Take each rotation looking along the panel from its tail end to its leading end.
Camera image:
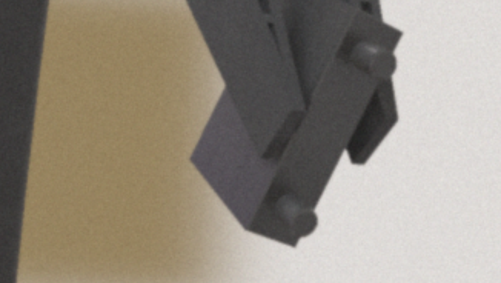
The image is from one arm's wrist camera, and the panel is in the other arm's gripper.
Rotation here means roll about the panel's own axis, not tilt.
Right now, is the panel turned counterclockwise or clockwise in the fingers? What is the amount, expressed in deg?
16.2° counterclockwise
